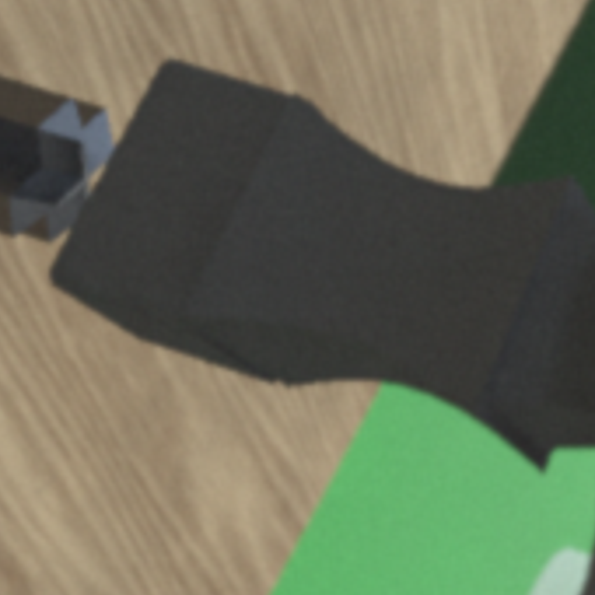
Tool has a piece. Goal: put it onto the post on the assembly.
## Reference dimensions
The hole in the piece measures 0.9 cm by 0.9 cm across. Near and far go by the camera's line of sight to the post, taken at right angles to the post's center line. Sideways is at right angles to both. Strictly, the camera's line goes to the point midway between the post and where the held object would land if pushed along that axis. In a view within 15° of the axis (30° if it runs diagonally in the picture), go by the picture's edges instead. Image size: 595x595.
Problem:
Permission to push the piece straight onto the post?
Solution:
Not yet. Turn the piece 33° clockwise, as seen from its back end. Then push it straight on.
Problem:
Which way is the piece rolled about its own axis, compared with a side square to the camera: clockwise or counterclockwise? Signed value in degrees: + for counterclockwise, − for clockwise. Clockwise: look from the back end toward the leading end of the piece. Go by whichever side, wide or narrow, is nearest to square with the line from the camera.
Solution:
-10
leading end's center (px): (151, 199)
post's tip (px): (86, 179)
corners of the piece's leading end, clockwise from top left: (163, 50), (246, 132), (139, 342), (39, 279)
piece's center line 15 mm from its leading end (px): (381, 274)
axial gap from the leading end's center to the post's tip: 0.44 cm
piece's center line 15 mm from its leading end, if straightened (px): (383, 273)
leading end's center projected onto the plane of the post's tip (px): (85, 179)
